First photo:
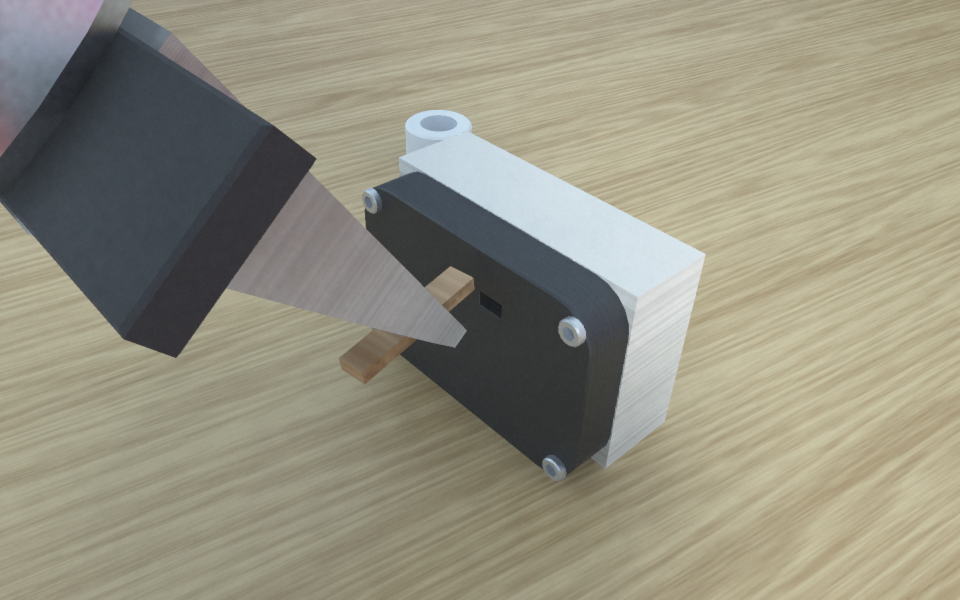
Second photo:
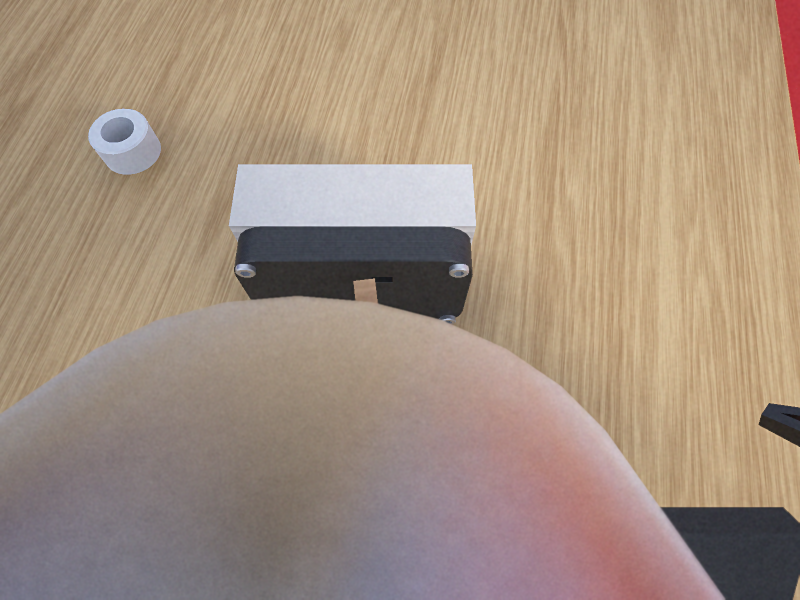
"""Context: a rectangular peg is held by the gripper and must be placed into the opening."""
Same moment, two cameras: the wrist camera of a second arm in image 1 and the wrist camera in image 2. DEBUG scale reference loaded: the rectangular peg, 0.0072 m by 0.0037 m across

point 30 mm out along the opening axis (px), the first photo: (391, 359)
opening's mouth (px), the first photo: (490, 305)
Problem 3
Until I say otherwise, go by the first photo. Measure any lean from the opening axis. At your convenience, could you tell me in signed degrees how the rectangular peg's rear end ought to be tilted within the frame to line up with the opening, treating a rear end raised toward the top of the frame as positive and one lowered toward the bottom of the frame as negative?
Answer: +11°
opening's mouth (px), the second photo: (381, 279)
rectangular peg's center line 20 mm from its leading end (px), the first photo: (404, 326)
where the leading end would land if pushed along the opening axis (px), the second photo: (364, 270)
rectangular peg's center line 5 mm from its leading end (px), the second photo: (366, 295)
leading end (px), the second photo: (364, 281)
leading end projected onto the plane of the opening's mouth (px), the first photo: (475, 271)
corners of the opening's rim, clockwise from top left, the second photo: (370, 277), (392, 277), (392, 282), (371, 282)
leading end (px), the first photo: (462, 277)
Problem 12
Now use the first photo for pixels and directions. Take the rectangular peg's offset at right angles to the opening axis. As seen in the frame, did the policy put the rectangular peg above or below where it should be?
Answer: Above
